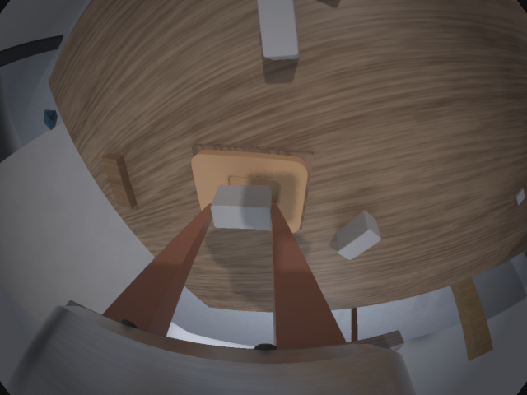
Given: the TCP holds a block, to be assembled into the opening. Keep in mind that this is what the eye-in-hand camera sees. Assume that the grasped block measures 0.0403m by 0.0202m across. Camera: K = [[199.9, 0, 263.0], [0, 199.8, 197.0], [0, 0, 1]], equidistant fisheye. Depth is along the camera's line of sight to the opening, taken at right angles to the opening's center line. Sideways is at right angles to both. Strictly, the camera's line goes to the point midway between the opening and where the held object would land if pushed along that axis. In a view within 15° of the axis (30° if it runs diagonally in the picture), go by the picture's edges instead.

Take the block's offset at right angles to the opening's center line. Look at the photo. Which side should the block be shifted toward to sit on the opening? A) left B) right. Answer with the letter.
B
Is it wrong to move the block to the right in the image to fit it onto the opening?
No
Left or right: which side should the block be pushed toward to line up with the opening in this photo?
right
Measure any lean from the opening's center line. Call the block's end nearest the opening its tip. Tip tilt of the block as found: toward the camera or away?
As found, the tip is tilted 5° away from the camera.
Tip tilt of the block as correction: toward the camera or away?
As correction, the tip should be tilted 5° toward the camera.
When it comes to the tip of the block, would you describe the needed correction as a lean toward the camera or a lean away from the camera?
Toward
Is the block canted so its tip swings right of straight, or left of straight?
Left
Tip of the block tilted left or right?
Left
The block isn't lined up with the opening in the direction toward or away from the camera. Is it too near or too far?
Too near
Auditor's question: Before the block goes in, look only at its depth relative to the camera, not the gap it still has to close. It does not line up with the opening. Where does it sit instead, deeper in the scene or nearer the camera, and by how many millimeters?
Nearer the camera, 1.6 mm
